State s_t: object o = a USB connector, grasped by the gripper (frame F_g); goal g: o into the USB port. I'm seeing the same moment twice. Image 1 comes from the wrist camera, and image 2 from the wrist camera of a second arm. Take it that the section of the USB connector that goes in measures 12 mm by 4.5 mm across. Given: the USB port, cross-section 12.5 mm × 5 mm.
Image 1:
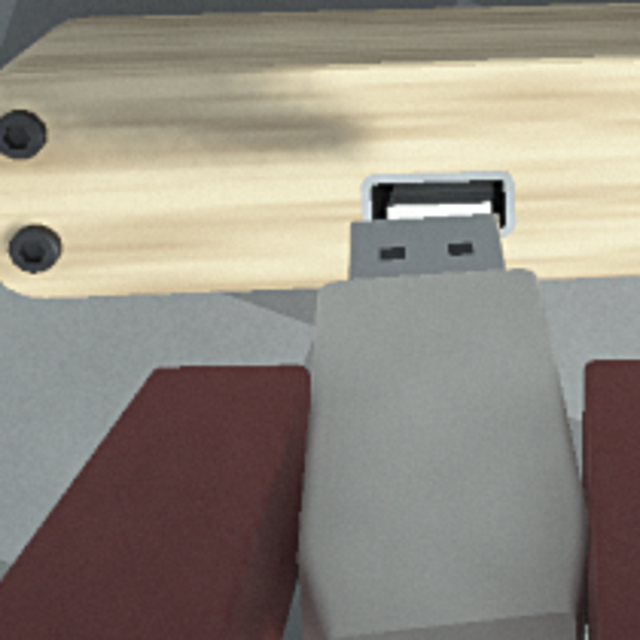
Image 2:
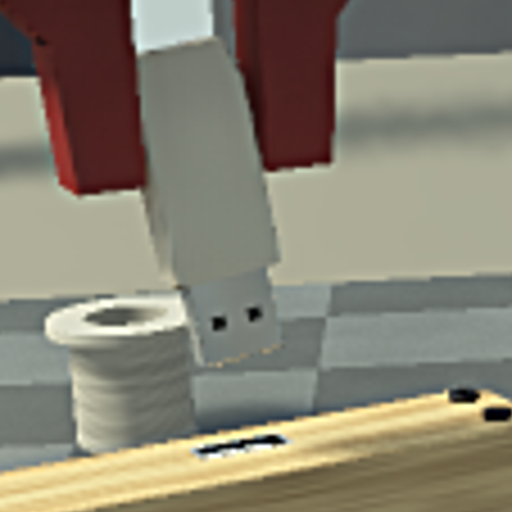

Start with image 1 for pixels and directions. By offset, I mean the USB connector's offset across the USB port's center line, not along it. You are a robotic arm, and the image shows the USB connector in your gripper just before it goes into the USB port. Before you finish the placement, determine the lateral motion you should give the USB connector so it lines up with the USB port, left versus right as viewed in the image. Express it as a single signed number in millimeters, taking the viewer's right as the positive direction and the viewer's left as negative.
+1 mm

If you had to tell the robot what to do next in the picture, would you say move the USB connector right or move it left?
I'd say move it right.

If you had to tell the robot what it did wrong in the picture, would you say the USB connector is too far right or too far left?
I'd say it's too far left.

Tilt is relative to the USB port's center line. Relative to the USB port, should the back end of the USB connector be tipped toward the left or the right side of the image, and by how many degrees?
Toward the left side, 7.5 degrees

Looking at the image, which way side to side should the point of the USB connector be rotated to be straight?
Right

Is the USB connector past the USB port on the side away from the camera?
No

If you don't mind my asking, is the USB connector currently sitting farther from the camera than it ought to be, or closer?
closer

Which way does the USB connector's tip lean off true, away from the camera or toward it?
Toward

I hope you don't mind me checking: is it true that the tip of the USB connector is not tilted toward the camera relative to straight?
No
